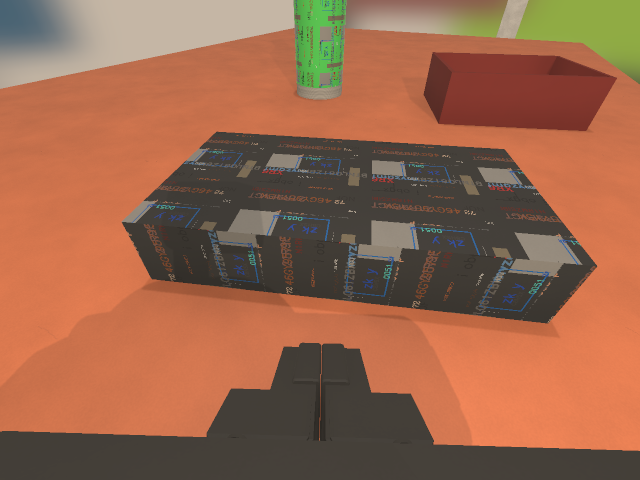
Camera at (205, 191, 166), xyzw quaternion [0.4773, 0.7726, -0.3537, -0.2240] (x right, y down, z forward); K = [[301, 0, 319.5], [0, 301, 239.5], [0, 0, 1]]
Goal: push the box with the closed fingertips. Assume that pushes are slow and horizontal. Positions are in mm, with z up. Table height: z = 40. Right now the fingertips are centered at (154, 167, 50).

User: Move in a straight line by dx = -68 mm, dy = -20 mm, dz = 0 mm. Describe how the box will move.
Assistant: It slides along with almost no turn.
